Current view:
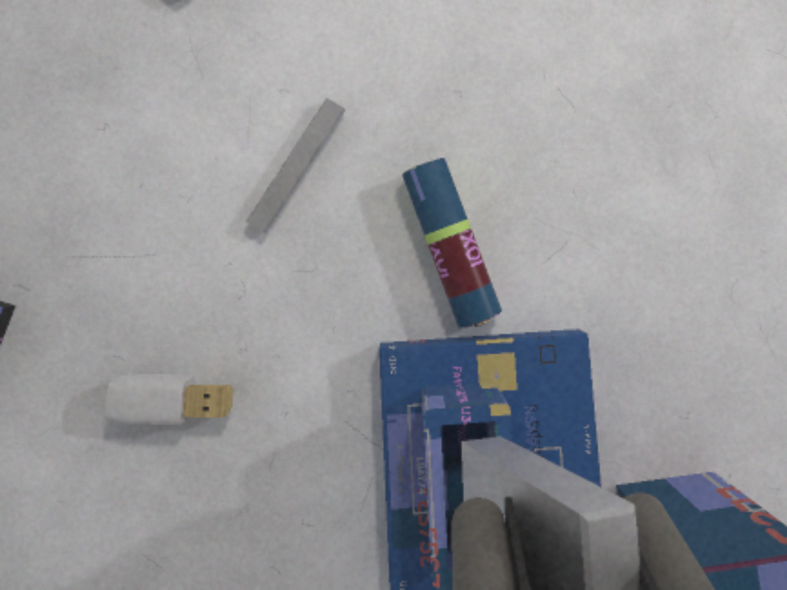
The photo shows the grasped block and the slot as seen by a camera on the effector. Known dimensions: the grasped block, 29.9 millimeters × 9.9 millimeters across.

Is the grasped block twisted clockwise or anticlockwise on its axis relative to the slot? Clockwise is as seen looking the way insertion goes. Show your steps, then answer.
Across its tip, its midline runs from [480, 442] to [486, 577]
Matched to the slot, that would run from [478, 442] to [488, 576]
So it's rolled about 2° clockwise
Answer: Clockwise
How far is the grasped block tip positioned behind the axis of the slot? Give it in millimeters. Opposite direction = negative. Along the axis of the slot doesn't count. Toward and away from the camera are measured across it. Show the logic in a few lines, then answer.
Tip at [483, 508], slot at [472, 494]
Gap along the axis ≈ 12.5 mm
Pushed straight in, it lands at [477, 487]
Its miss has a component of 5.1 px toward the viewer
Scale that way ≈ 4.28 px/mm
Offset = 5.1 / 4.28 = 1.2 mm
Answer: -1.2
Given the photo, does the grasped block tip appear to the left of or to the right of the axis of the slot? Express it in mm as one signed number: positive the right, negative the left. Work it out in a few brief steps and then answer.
Tip at [483, 508], slot at [472, 494]
Gap along the axis ≈ 12.5 mm
Pushed straight in, it lands at [477, 487]
Its miss has a component of 6.9 px to the right
Scale that way ≈ 4.09 px/mm
Offset = 6.9 / 4.09 = 1.7 mm
Answer: 1.7
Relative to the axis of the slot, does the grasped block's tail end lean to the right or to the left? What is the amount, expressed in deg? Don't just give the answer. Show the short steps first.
Tip at [483, 508]
30 mm back along its center line: [544, 558]
If it were straight, that would be at [501, 575]
The difference has a component of 45.9 px to the right
At about 5.49 px/mm, that's 45.9 / 5.49 = 8.4 mm
Its tail end leans asin(8.4 / 30) = 16° that way, so its tip points to the left
Answer: Right, 16°
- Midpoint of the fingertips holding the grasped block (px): [559, 550]
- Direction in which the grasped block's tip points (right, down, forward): [-0.32, 0.20, 0.93]
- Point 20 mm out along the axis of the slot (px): [481, 530]
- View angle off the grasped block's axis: 27°
